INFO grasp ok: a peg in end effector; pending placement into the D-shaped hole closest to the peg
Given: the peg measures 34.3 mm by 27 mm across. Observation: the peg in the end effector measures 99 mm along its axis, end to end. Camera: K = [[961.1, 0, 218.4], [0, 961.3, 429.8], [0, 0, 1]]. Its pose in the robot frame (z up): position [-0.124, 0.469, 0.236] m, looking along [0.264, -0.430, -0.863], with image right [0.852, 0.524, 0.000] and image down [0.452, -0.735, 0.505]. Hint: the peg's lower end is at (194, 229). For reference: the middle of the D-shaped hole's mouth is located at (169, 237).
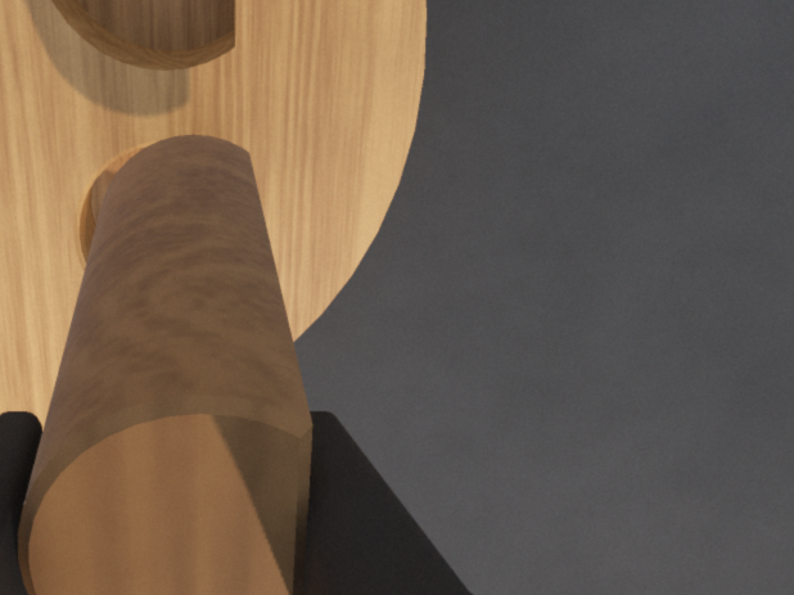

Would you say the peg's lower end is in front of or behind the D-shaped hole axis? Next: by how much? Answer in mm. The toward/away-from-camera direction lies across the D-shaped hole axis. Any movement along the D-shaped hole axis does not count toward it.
10.6 mm in front
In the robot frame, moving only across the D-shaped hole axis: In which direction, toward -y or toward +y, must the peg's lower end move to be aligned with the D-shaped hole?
-y
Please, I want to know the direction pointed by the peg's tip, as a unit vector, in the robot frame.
[-0.02, -0.02, -1.00]
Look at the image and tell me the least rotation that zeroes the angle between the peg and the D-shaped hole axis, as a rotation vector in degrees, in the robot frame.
[1, -1, 0]
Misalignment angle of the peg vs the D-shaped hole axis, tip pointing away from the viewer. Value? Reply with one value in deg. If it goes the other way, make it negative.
1
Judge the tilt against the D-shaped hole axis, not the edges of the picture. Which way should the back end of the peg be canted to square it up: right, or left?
It should be canted left.
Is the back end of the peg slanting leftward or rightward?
It slants rightward.
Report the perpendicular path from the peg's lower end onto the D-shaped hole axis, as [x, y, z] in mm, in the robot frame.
[0.3, -11.6, 0.0]
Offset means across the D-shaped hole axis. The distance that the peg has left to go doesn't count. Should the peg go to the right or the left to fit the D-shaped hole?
It should go to the left.
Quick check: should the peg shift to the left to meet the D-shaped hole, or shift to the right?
It should shift to the left.
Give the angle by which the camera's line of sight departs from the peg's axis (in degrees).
18
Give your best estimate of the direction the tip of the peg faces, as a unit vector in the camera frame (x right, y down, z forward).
[-0.03, -0.50, 0.87]
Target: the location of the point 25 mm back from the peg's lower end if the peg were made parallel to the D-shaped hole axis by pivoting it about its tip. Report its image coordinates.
(190, 280)
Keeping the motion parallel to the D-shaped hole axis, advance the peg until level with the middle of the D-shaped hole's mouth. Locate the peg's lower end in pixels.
(196, 190)
